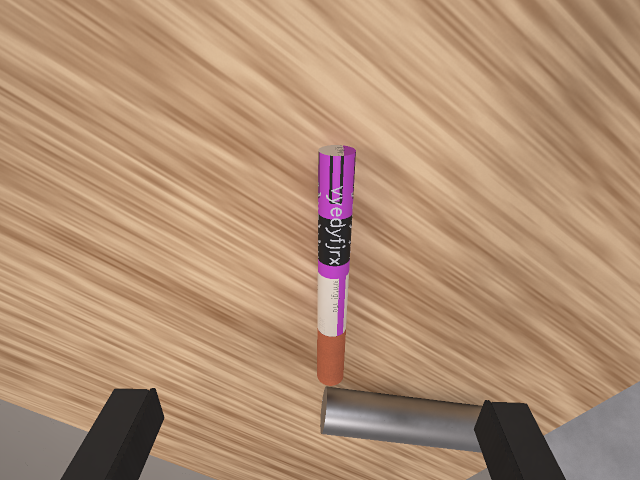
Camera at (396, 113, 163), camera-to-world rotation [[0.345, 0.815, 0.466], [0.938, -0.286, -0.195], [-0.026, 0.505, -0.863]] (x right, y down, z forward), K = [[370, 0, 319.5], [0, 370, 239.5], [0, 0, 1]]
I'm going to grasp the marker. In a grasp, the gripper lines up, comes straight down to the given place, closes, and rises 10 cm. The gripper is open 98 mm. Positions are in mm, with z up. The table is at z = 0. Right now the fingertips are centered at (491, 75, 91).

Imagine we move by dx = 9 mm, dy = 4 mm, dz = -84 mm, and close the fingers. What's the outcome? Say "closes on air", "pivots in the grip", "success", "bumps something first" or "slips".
success

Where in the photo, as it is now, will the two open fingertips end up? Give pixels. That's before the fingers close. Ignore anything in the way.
(240, 267) and (431, 273)

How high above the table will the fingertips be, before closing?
7 mm
